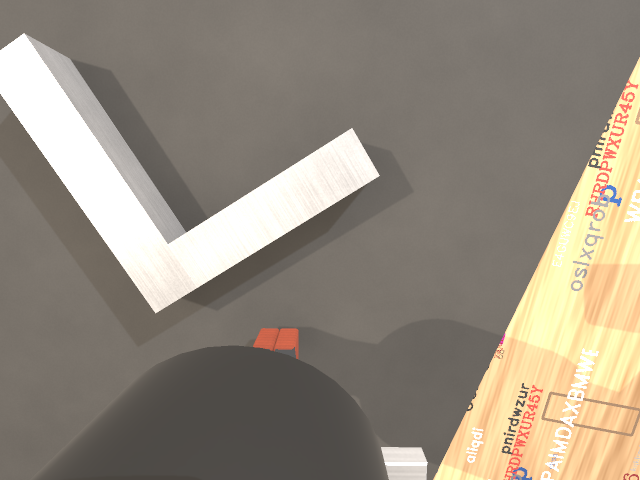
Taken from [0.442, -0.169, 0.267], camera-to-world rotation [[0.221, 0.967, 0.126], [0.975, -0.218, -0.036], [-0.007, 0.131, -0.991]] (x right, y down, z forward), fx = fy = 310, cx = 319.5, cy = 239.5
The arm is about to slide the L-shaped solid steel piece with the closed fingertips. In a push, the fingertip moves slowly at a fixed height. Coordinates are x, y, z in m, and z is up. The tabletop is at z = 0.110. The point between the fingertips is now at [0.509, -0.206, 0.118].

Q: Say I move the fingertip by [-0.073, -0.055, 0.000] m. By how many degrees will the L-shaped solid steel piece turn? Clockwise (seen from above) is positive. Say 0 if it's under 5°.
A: 30
